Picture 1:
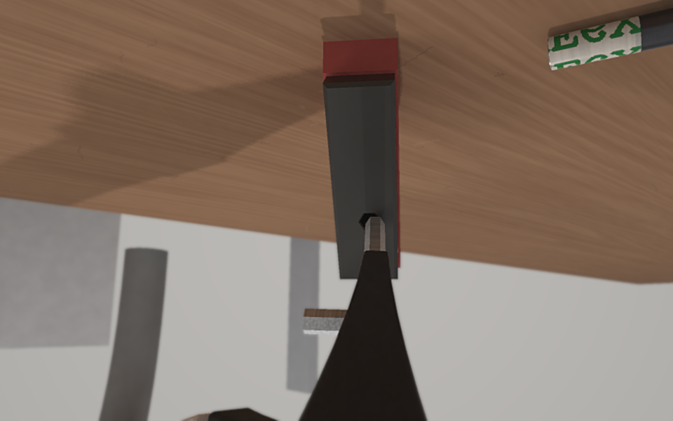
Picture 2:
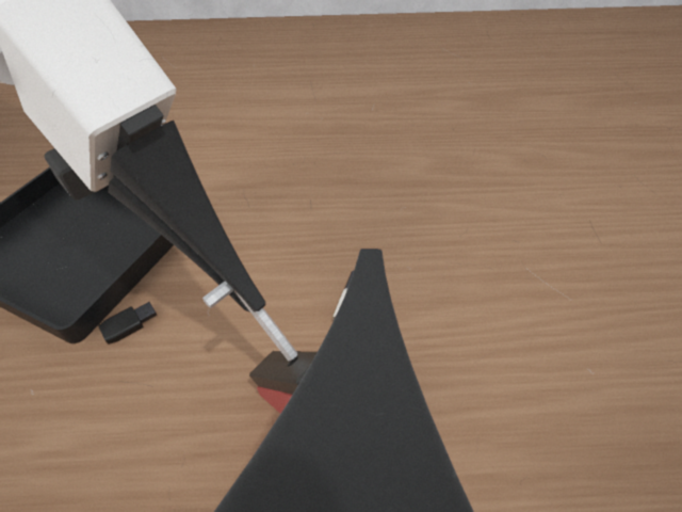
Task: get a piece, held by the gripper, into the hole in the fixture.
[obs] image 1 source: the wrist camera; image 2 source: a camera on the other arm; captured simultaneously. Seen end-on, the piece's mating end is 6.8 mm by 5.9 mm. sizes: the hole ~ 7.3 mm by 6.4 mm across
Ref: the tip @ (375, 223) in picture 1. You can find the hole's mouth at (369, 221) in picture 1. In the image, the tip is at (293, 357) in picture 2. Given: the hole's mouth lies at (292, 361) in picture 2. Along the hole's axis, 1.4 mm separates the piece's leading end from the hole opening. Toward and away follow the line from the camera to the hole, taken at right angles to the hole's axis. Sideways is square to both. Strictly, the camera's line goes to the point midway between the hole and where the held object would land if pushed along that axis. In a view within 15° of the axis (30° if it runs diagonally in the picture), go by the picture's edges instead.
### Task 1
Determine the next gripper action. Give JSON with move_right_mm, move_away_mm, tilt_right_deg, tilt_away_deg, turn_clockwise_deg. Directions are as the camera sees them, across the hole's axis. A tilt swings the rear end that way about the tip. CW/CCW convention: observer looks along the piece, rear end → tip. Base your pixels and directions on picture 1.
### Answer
{"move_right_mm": -2.0, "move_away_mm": 0.2, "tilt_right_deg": -2, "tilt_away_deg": 0, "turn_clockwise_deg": -3}
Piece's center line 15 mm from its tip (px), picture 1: (374, 246)
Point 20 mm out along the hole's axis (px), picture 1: (366, 251)
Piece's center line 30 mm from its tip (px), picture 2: (260, 314)
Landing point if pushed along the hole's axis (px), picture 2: (294, 359)
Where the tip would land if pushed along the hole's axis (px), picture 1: (375, 221)
